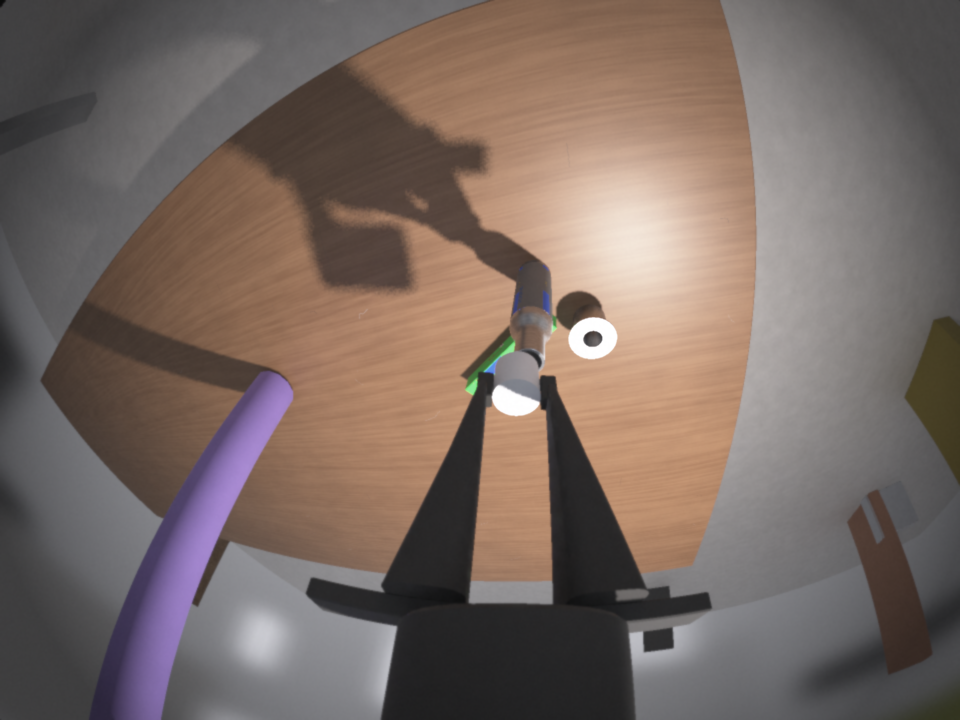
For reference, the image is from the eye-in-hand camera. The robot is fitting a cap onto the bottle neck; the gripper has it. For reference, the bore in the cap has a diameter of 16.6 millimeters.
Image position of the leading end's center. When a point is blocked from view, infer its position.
(516, 368)
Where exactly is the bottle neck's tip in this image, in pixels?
(528, 362)
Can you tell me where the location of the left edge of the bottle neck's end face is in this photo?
(512, 360)
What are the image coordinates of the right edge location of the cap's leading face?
(538, 370)
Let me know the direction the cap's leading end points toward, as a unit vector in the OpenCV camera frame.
[0.07, -0.58, 0.81]
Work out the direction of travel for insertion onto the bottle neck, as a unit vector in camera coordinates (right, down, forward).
[0.14, -0.60, 0.78]
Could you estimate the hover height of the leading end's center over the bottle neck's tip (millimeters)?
9.1 mm
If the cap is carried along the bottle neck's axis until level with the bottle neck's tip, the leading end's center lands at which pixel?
(517, 357)
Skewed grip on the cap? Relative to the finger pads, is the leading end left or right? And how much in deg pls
0 degrees
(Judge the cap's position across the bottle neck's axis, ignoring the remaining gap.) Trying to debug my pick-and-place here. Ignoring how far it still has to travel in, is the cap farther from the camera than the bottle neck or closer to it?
Closer
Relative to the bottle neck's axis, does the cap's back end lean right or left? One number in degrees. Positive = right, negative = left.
4
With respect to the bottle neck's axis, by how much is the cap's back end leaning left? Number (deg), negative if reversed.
-4
